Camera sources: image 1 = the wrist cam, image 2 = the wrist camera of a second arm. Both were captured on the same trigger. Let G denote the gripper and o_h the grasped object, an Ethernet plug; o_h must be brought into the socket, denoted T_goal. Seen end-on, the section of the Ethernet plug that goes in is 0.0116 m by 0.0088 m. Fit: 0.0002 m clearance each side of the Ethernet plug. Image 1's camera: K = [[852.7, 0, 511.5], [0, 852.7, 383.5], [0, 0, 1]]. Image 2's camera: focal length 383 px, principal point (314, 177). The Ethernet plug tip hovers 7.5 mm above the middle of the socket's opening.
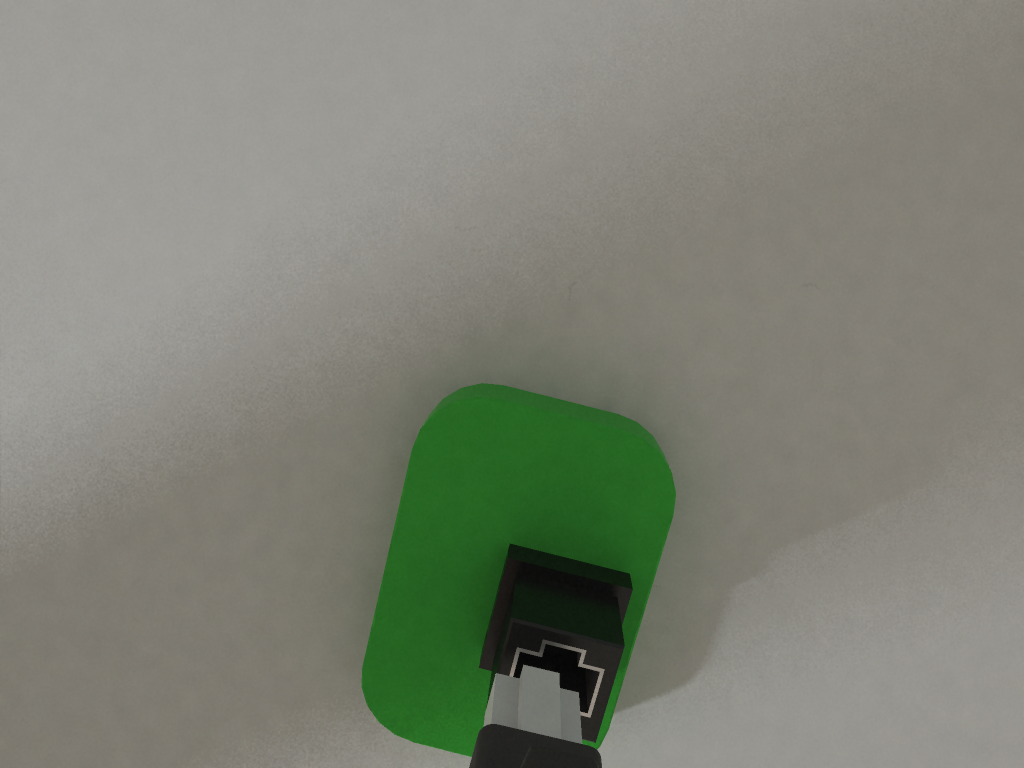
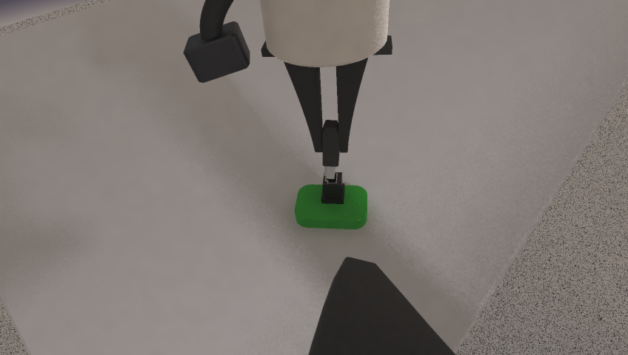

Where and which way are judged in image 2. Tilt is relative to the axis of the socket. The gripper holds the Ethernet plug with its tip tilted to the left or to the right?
The tip is tilted to the left.
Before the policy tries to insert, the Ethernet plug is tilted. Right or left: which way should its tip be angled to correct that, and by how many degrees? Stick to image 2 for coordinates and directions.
Right, 2 degrees
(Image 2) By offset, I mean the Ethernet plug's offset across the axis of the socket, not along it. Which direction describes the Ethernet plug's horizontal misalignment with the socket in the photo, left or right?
Left
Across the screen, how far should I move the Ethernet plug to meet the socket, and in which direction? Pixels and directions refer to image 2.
1 mm to the right
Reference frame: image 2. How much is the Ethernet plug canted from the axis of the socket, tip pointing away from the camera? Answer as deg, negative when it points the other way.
-1
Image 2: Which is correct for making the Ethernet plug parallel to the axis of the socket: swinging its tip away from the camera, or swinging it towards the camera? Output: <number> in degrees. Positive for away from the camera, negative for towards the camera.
1
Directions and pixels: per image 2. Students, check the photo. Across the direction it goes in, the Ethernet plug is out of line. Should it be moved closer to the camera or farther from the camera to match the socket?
Farther
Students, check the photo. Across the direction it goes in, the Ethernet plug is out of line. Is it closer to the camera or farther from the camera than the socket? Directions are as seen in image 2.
Closer
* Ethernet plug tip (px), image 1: (531, 702)
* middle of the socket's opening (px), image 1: (553, 682)
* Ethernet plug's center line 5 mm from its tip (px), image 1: (531, 725)
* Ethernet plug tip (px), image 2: (331, 174)
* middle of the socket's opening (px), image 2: (332, 178)
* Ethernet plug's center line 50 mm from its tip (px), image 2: (331, 126)
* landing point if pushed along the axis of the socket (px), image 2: (331, 180)
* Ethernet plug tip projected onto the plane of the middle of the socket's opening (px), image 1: (533, 672)
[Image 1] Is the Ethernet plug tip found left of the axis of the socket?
yes
